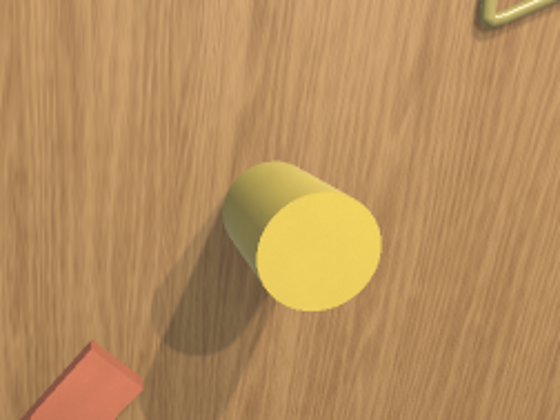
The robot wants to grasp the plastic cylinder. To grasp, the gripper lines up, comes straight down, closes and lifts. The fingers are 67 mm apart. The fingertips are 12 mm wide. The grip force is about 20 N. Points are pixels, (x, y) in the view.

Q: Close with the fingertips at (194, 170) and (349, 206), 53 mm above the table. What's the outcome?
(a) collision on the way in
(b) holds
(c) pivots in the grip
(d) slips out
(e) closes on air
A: a
